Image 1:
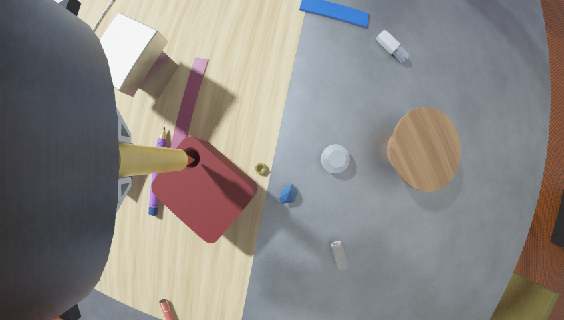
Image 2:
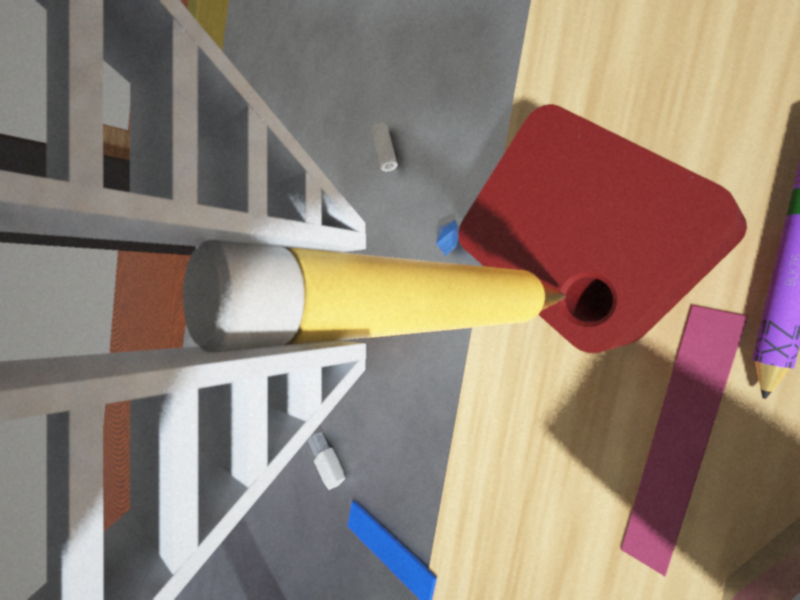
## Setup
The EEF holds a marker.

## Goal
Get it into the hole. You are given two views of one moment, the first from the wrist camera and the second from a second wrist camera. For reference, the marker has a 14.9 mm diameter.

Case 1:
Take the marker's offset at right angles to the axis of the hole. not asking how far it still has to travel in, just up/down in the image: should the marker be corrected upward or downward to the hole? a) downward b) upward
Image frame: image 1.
b
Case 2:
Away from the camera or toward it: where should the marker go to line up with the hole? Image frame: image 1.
Away from it
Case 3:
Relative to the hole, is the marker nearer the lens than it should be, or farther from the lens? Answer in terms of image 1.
Nearer
